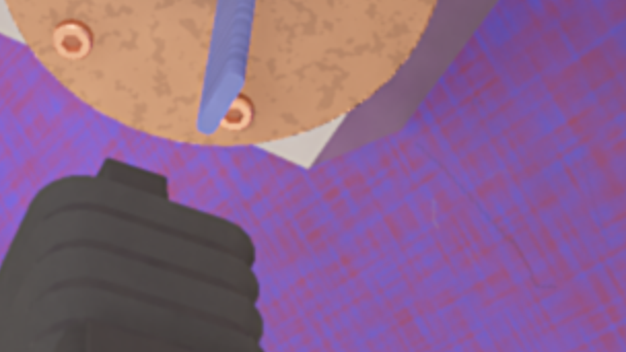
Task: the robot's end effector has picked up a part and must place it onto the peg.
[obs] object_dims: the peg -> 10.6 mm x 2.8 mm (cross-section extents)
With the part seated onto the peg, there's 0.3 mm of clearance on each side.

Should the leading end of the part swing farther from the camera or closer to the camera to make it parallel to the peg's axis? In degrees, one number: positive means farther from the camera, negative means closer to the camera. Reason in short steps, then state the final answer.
If it were straight, the part would be seen about 42° from end-on
It's seen about 39° from end-on
Its rear end leans 42 - 39 = 3° closer to the camera, so its leading end points farther from the camera
Answer: -3
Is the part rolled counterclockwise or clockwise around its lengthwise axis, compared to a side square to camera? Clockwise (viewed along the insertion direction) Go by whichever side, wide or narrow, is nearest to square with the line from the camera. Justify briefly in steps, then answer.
Across its leading end, its midline runs from (80, 205) to (141, 225)
Square to the camera, that would run from (77, 215) to (144, 214)
So it's rolled about 24° clockwise
Answer: Clockwise
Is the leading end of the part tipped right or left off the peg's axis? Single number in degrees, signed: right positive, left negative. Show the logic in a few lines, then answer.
Leading end at (111, 215)
10 mm back along its center line: (112, 270)
If it were straight, that would be at (98, 272)
The difference has a component of 12.7 px right
At about 8.65 px/mm, that's 12.7 / 8.65 = 1.5 mm
Its rear end leans asin(1.5 / 10) = 9° that way, so its leading end points left
Answer: -9
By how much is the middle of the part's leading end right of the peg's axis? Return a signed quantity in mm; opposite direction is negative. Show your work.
Leading end at (111, 215), peg at (219, 104)
Gap along the axis ≈ 25.8 mm
Pushed straight on, it lands at (139, 85)
Its miss has a component of 82.6 px left
Scale that way ≈ 7.61 px/mm
Offset = 82.6 / 7.61 = 10.9 mm
Answer: -10.9
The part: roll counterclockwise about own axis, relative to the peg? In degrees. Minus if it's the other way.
0
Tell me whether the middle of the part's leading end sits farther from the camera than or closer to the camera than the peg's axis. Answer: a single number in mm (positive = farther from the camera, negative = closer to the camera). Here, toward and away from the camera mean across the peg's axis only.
-0.7
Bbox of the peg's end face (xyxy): [196, 73, 244, 134]
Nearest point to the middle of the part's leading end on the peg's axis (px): (199, 236)
